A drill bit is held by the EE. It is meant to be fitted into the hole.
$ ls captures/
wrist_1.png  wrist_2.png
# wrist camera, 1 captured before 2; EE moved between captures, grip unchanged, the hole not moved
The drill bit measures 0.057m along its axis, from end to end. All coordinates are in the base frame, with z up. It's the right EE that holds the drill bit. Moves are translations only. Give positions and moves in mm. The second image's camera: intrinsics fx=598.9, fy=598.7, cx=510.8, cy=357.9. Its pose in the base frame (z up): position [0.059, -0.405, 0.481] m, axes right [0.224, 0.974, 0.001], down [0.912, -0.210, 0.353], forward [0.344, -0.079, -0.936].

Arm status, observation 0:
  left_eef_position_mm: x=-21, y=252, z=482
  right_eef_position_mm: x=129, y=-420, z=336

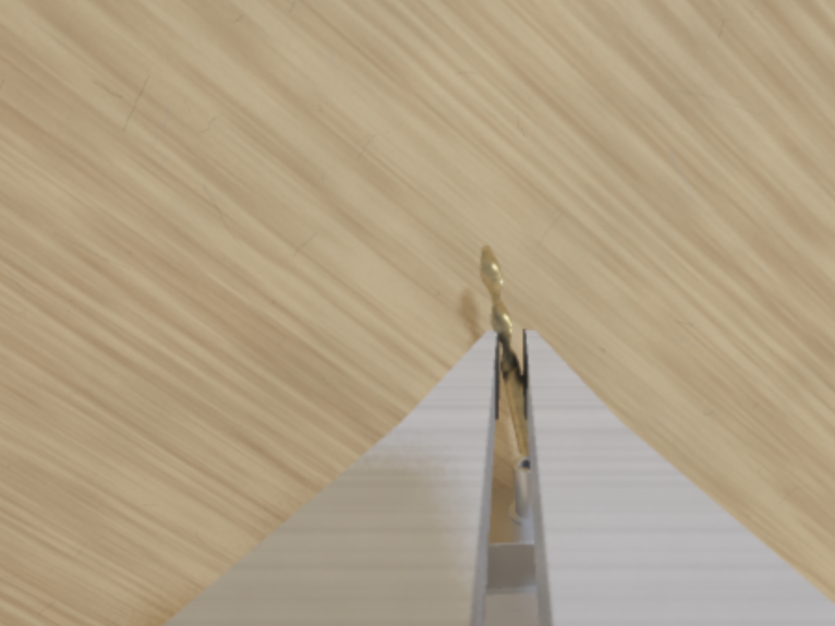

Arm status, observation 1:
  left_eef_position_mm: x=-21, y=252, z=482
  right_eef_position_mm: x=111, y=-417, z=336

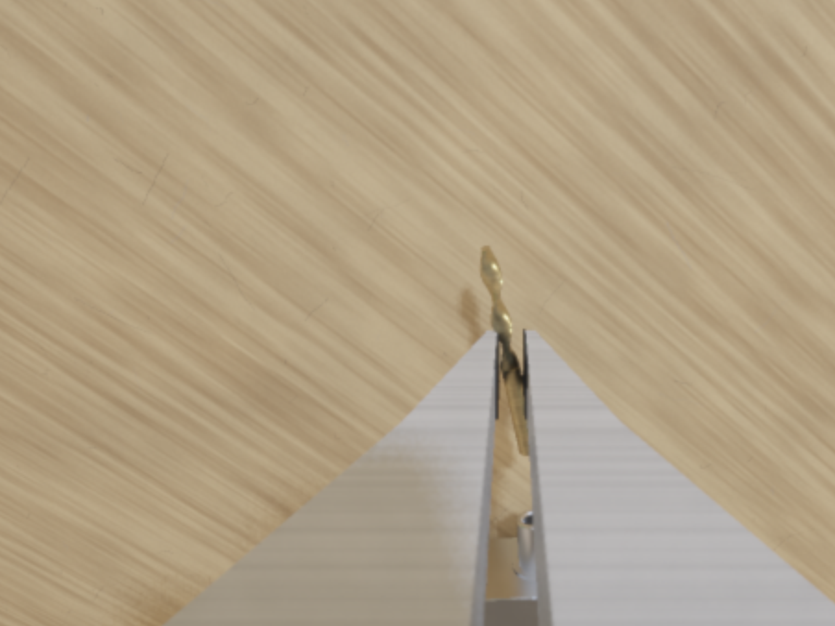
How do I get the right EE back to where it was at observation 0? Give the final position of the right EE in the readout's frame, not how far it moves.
x=129, y=-420, z=336
